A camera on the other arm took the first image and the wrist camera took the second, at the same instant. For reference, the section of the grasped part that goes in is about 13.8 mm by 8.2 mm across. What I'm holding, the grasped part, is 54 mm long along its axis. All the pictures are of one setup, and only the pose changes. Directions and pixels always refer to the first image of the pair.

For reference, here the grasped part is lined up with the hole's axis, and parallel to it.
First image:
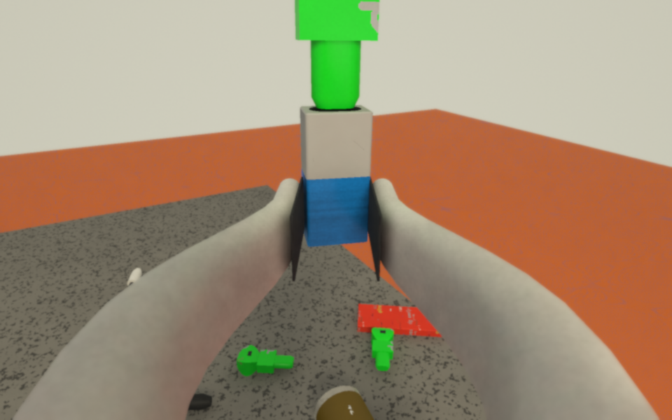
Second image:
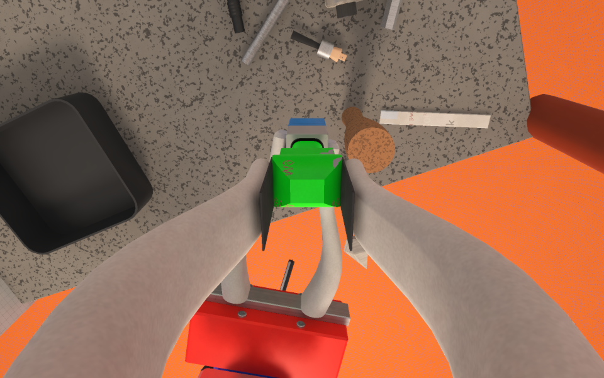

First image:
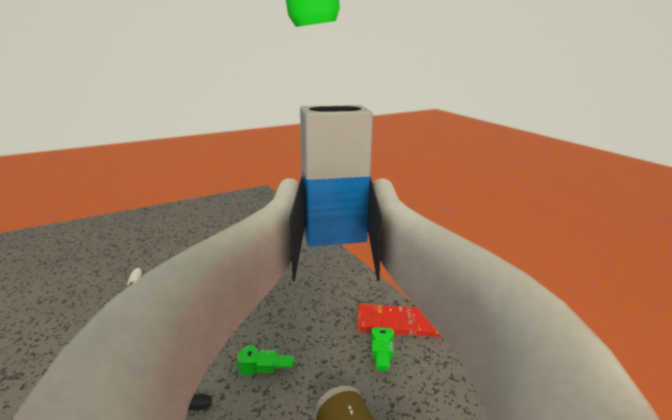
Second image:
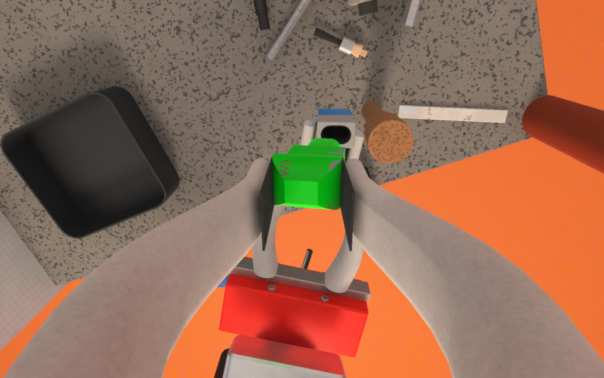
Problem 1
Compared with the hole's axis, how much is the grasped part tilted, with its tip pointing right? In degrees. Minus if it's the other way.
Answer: 8.0

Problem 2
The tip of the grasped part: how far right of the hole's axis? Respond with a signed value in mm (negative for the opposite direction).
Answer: -5.3

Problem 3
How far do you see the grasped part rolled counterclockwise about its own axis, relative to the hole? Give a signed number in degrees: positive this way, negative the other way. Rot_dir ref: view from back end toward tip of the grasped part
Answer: 0.0

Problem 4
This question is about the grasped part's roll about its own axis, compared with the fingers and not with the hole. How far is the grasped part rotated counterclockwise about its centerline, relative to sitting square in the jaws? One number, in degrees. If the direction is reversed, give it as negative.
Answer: 0.2

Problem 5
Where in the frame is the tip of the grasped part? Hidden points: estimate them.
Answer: (315, 23)

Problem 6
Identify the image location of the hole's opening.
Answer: (335, 108)

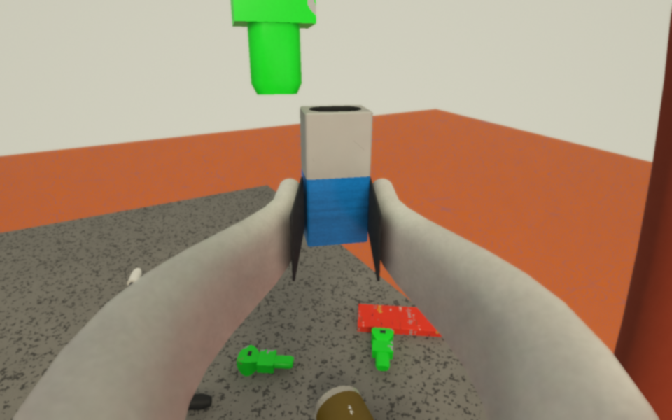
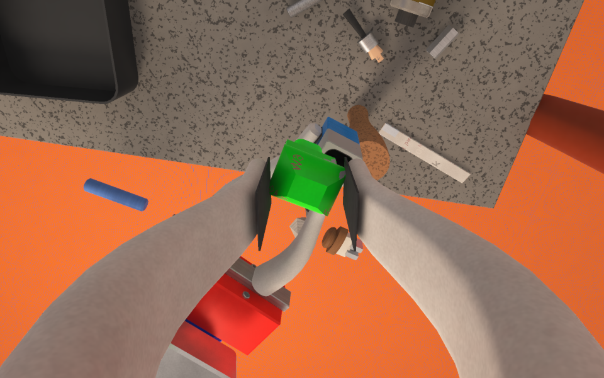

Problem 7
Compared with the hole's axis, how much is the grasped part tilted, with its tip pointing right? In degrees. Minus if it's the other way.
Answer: 0.8

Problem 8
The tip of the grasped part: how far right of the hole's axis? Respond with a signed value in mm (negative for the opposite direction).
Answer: -16.2

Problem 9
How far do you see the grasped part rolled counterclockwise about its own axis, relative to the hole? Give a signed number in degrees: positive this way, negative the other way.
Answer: 5.5

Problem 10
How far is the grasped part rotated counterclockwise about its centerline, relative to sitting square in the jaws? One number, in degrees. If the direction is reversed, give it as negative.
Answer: -22.2

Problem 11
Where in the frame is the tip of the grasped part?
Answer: (277, 94)

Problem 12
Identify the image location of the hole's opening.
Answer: (335, 108)
